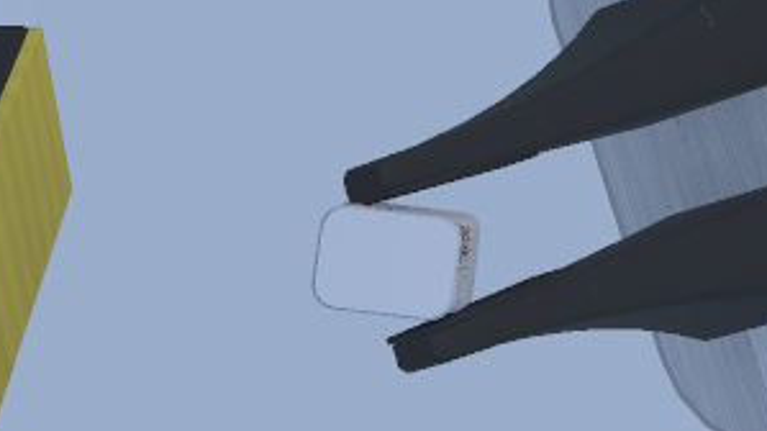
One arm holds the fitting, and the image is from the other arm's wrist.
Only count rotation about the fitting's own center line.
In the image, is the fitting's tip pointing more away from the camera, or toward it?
Toward
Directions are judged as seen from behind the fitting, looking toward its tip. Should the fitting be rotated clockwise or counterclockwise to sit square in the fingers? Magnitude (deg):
25° clockwise
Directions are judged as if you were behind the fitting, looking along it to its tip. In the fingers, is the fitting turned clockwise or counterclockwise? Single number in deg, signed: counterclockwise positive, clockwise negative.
25
